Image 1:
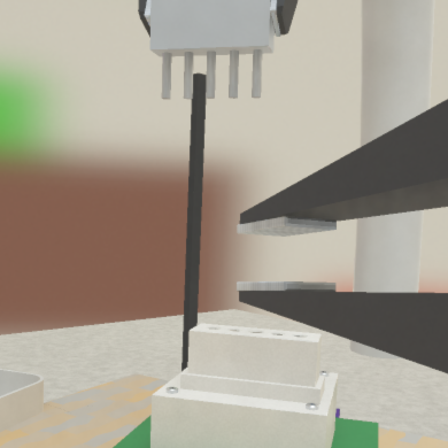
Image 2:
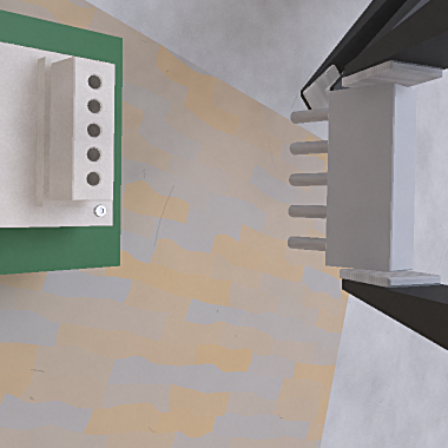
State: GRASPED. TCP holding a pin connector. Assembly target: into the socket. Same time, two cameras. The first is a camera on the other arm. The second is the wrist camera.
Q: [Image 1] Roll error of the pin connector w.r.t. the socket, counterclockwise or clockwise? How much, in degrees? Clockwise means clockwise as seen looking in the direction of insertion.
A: clockwise, 0.6 deg
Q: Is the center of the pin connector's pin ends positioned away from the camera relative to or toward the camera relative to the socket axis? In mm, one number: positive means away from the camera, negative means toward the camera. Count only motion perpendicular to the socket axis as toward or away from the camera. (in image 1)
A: -6
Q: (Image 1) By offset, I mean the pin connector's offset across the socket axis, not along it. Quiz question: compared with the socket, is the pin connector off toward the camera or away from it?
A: Toward it
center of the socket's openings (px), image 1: (256,331)
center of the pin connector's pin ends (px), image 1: (210,97)
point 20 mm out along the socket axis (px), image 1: (258,277)
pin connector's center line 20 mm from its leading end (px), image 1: (212,37)
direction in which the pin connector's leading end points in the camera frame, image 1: [-0.03, 0.99, 0.10]
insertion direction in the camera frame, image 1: [-0.04, 0.99, 0.10]
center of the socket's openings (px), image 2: (94,130)
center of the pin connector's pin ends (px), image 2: (293,179)
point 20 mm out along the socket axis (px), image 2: (127,125)
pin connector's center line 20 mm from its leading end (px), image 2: (354,178)
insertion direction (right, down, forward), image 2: [-0.76, 0.01, 0.65]
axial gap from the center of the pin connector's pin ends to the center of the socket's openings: 81 mm
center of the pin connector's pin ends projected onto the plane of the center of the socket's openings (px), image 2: (121,185)
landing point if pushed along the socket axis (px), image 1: (200,332)
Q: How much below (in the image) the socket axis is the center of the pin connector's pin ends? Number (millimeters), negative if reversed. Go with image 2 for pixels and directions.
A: 19
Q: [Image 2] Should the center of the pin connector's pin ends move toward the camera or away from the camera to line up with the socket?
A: toward
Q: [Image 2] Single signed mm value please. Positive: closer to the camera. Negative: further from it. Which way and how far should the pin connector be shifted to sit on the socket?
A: 7
